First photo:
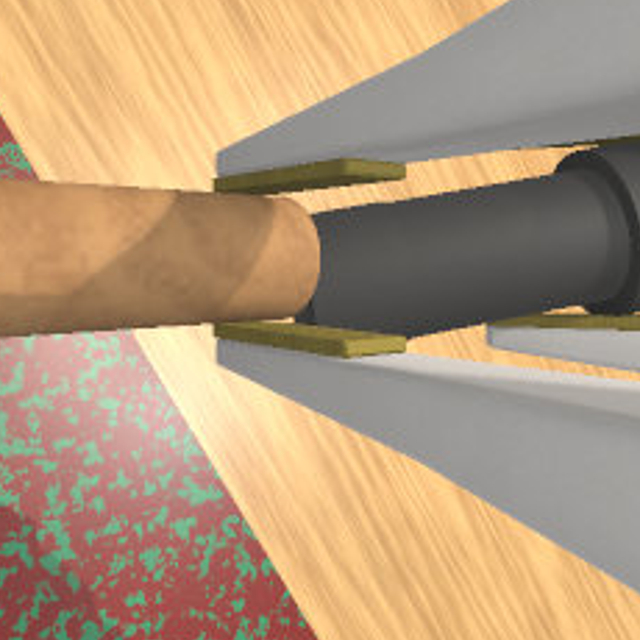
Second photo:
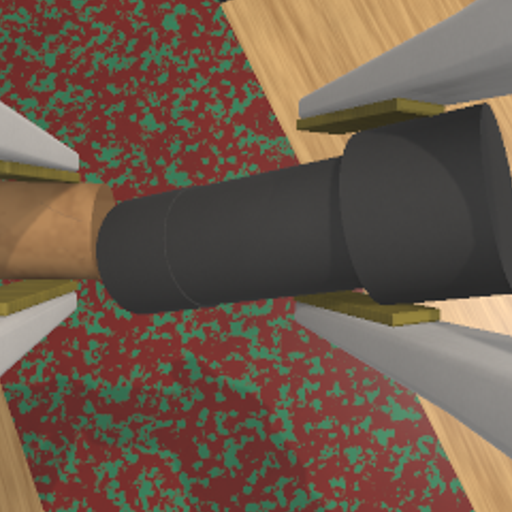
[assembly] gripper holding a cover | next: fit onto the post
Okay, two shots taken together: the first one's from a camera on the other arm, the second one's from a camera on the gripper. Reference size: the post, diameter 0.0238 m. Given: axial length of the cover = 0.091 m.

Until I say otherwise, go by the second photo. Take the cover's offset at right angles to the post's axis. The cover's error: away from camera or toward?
Away from the camera.

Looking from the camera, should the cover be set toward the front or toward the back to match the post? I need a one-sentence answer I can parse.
It should be set toward the front.

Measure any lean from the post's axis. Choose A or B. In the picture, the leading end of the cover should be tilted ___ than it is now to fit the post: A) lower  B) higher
B

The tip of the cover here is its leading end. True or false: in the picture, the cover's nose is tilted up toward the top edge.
False

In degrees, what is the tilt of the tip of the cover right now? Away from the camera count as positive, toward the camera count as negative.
+32°
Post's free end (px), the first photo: (278, 258)
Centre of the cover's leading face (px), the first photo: (296, 289)
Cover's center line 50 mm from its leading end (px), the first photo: (525, 246)
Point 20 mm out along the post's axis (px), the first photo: (352, 258)
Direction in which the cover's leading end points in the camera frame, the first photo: [-0.98, 0.18, -0.12]
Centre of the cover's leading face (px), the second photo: (141, 256)
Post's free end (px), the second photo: (104, 231)
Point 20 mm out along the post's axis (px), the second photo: (187, 232)
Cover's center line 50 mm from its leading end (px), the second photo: (315, 228)
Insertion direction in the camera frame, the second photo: [-0.99, -0.02, -0.12]
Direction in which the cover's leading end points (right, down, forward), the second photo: [-0.90, 0.15, 0.41]
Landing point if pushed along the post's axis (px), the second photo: (108, 256)
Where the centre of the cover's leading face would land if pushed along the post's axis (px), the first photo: (265, 290)
